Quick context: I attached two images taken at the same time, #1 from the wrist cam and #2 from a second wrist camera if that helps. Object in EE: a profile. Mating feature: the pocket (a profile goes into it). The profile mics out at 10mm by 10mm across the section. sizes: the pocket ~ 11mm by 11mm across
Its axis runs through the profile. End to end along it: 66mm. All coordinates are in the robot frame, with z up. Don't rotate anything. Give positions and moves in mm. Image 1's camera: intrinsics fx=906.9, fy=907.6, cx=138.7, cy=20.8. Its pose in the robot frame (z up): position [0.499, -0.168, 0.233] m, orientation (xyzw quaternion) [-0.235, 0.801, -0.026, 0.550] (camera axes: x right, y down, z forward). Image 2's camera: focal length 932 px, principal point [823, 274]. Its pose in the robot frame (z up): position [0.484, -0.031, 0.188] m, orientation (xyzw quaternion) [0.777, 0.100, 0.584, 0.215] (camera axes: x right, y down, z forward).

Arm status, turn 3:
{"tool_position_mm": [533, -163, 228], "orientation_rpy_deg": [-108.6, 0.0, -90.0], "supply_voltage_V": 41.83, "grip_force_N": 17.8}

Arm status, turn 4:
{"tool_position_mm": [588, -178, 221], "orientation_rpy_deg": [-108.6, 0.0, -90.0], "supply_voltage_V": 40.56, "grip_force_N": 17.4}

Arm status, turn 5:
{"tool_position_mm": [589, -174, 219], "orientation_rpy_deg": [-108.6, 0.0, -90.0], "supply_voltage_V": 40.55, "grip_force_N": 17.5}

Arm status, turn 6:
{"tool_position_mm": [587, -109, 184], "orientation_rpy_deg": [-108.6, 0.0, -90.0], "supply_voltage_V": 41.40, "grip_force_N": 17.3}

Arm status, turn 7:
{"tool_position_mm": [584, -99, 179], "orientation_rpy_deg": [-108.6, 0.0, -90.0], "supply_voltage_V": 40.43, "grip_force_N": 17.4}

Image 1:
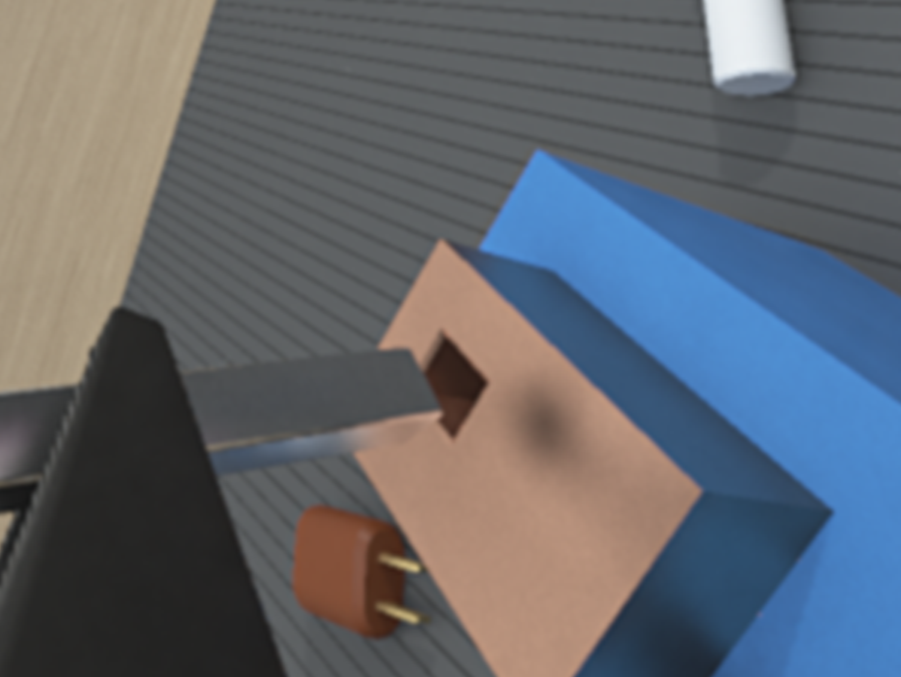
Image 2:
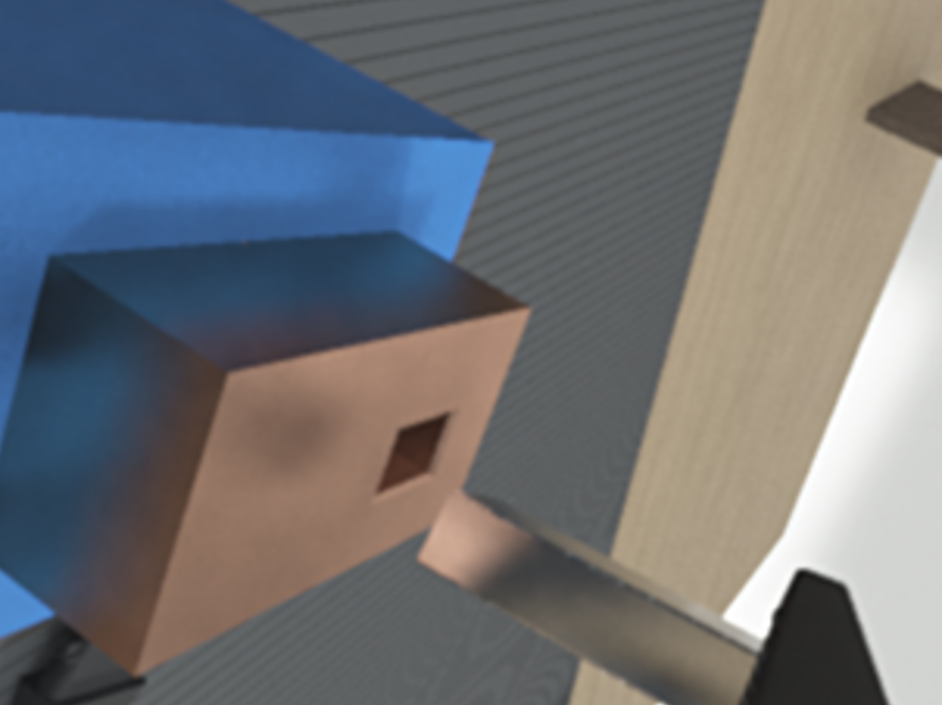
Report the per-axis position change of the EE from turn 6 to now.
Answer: [-3, 10, -5]
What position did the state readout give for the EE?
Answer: [584, -99, 179]
